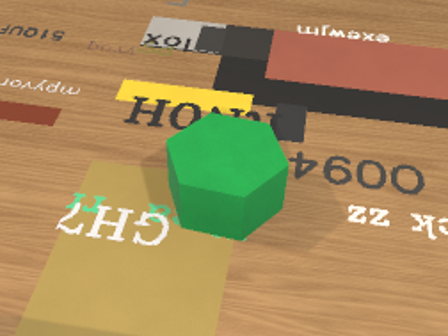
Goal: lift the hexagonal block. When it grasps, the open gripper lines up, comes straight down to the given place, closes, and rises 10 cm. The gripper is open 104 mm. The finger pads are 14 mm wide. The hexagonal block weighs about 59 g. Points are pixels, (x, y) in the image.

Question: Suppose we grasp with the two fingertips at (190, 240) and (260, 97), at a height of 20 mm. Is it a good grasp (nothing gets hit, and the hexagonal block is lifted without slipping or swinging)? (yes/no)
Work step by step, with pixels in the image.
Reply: Way in: clear.
The fingers overlap it by 10 mm from their tips.
Width at the pads: 50 mm
Once gripped, the pads press on it head-on.
Weight: about 59 g
Center of mass: (225, 175), 0 mm horizontally from the middle of where it's gripped
The pads can hold that.
Answer: yes
